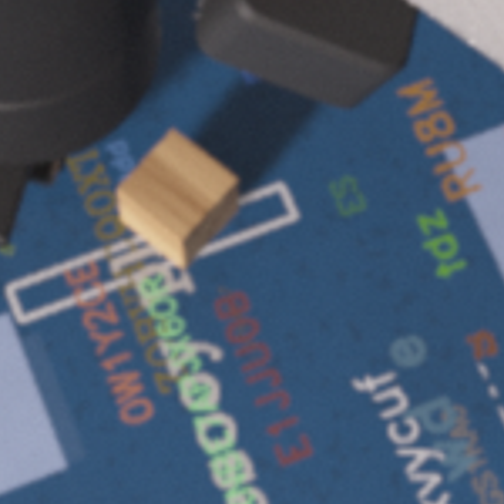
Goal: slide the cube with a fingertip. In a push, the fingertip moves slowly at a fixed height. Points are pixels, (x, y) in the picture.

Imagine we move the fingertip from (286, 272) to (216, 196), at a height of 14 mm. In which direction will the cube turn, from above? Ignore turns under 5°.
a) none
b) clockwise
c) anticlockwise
c
